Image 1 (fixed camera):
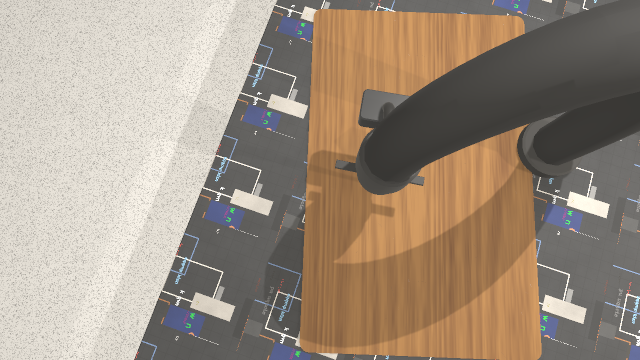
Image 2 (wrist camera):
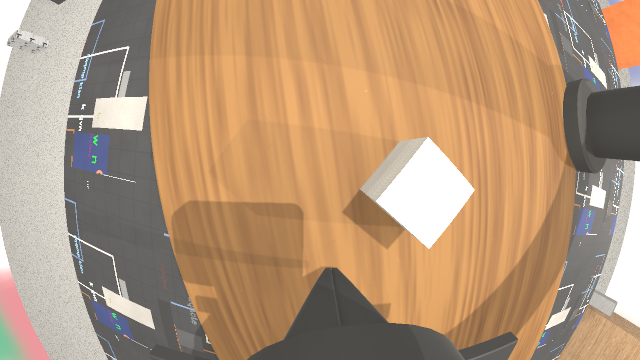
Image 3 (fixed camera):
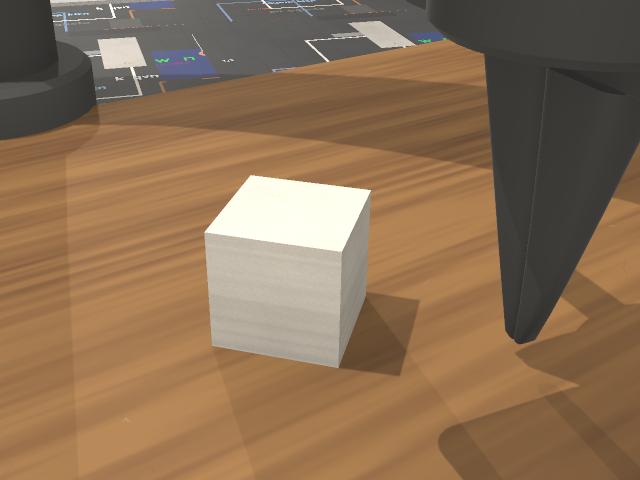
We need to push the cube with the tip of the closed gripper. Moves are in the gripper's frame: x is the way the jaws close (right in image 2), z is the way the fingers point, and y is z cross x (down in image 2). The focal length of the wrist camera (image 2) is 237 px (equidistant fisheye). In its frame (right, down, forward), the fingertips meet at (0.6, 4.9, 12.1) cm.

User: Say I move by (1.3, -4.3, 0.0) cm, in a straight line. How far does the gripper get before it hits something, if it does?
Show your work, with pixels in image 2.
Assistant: Path of the gripper's tip: (331, 270) to (358, 193)
Height above the table: 0.6 cm to 0.6 cm
After 3.7 cm, a finger hits the cube at (392, 214).
Answer: About 3.7 cm

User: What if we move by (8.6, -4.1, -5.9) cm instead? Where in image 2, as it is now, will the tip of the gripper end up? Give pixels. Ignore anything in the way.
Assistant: (554, 219)
